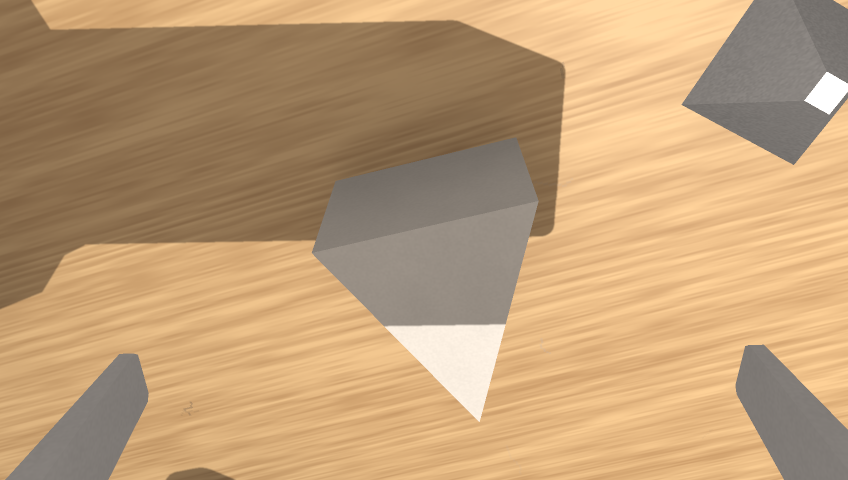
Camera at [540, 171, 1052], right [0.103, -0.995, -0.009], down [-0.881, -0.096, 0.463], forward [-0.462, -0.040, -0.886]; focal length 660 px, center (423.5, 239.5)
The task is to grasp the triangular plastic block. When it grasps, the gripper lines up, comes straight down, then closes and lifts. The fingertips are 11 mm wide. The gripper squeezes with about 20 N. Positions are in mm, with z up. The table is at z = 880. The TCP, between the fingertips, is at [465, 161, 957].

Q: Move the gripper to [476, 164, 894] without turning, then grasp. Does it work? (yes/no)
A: yes
